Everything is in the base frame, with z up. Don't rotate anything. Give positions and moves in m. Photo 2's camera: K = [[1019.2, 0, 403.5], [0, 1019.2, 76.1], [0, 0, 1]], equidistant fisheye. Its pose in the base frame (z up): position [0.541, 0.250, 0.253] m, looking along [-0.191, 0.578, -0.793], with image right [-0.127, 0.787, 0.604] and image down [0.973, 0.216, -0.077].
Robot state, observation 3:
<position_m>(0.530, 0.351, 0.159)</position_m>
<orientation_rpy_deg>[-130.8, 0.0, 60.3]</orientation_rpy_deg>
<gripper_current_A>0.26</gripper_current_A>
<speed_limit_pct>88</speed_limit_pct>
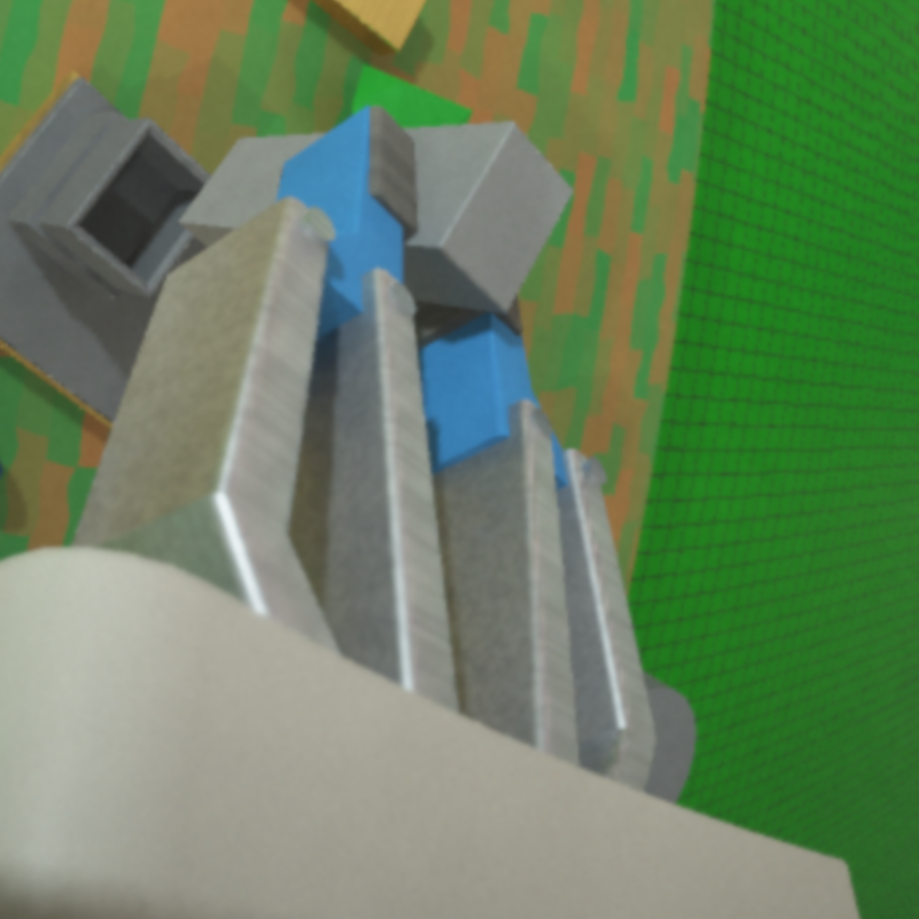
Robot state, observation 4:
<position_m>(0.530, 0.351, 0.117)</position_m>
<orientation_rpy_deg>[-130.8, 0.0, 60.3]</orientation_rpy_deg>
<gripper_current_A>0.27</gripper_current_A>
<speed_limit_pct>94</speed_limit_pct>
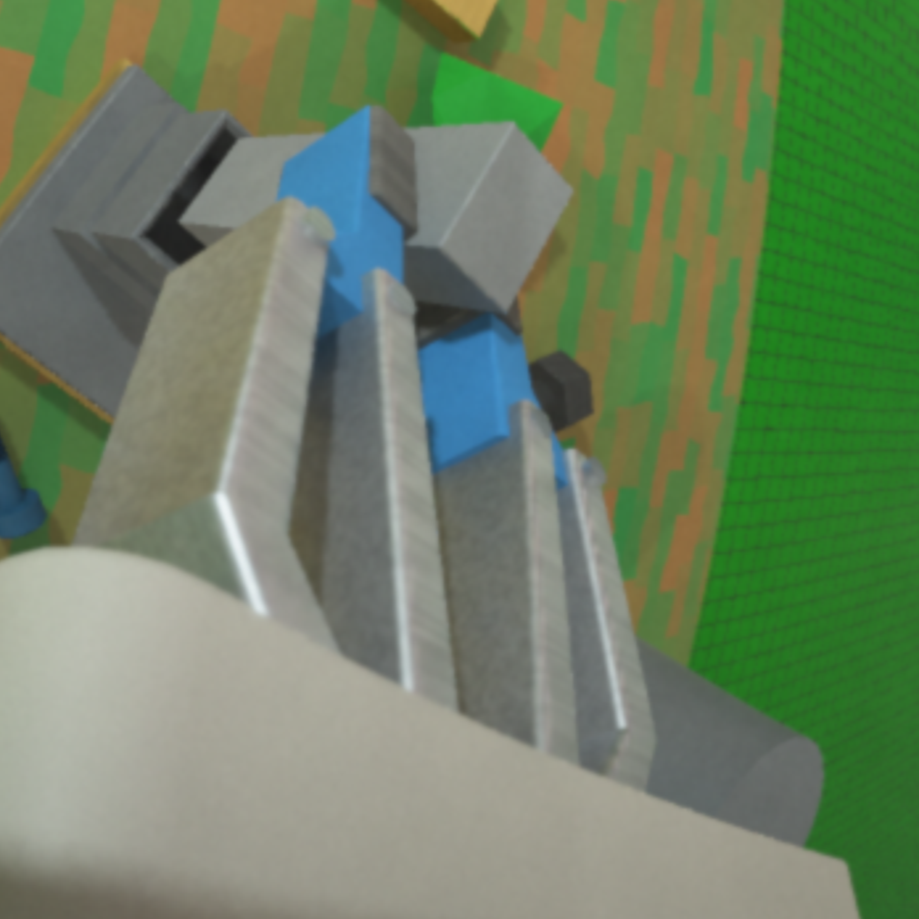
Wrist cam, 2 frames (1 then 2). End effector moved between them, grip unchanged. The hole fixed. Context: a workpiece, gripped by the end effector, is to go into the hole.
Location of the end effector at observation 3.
(0.530, 0.351, 0.159)
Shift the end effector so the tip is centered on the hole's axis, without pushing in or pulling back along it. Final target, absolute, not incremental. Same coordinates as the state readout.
(0.533, 0.349, 0.117)
